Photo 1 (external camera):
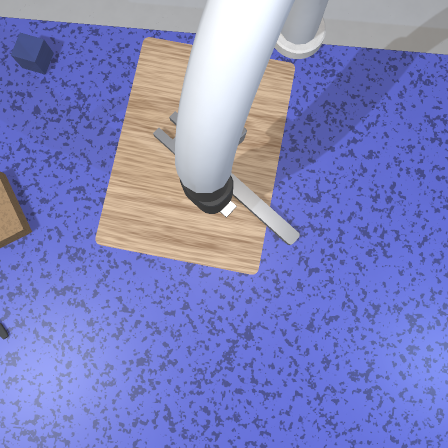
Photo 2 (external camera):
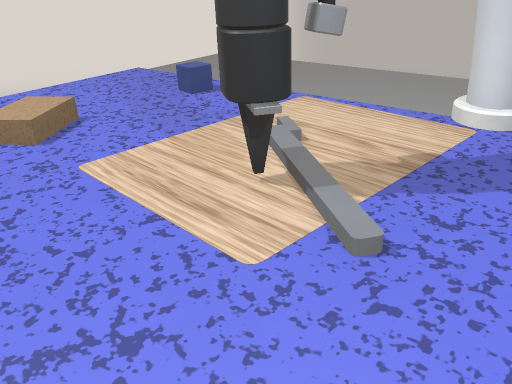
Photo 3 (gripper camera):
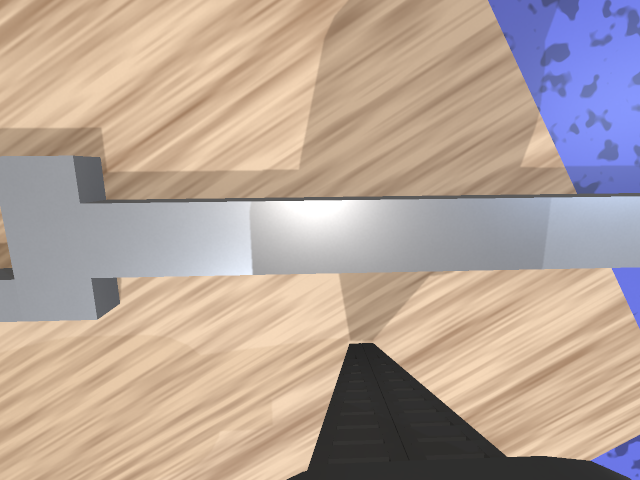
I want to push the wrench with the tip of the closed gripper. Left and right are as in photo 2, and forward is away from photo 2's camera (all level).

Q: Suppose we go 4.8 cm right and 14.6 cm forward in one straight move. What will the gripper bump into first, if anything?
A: The wrench
